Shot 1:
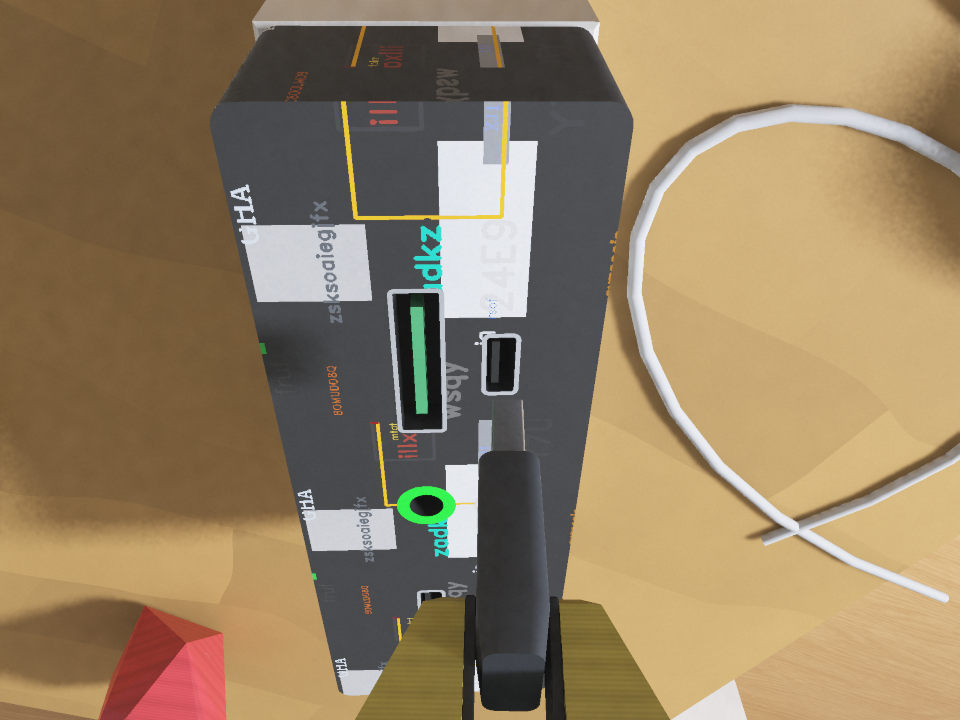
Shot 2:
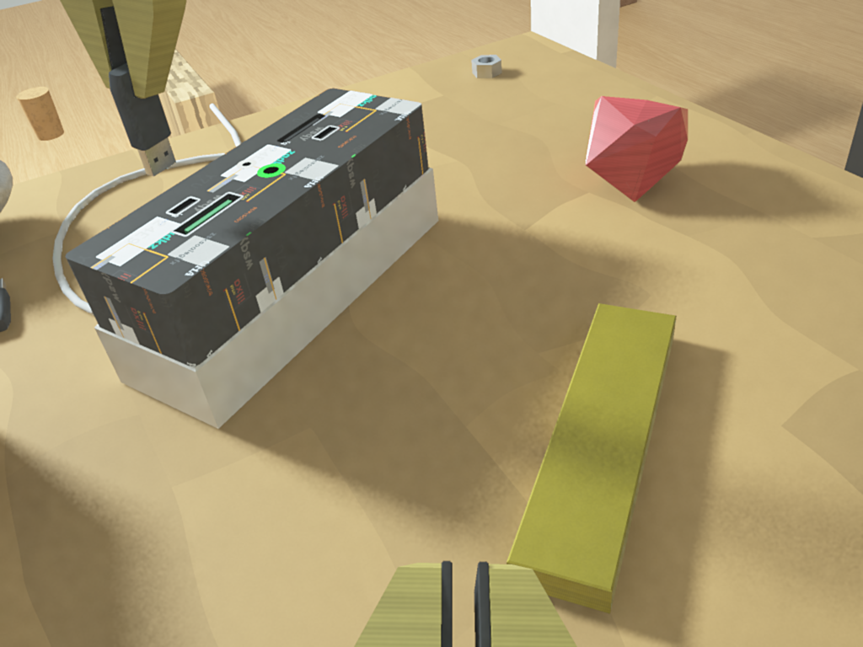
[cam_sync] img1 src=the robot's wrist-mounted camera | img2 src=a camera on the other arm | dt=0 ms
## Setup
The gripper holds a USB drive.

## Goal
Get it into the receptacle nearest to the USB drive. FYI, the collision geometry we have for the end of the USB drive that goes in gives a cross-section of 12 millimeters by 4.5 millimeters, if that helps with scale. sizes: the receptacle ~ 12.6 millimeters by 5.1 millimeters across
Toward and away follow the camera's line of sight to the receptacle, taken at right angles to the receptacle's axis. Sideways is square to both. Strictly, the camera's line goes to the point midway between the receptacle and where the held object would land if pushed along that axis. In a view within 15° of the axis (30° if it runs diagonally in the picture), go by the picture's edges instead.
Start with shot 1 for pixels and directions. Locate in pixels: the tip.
[506, 427]
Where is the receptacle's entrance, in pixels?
[500, 365]
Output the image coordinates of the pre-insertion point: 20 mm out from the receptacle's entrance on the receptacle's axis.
[508, 448]
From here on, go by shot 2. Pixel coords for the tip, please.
[161, 168]
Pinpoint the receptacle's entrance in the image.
[183, 206]
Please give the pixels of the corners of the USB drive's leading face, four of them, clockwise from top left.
[146, 174], [168, 159], [176, 162], [154, 177]
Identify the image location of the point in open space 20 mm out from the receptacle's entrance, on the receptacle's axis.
[168, 162]
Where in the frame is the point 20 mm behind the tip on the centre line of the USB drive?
[145, 121]
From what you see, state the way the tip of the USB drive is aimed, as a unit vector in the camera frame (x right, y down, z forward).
[0.07, 0.74, 0.67]
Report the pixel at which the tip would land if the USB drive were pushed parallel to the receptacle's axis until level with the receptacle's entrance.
[176, 211]
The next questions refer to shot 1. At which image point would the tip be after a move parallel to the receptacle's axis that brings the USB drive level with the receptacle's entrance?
[499, 348]
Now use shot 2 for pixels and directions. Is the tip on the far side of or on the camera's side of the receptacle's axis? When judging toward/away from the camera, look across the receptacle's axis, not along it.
Camera's side
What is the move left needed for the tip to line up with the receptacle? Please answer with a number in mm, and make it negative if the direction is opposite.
-3.0
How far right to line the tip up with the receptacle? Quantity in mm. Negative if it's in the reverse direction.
+3.0
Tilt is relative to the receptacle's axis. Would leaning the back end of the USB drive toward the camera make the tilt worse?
Yes
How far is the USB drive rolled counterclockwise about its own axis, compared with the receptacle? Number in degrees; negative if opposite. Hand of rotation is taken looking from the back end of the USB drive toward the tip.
0
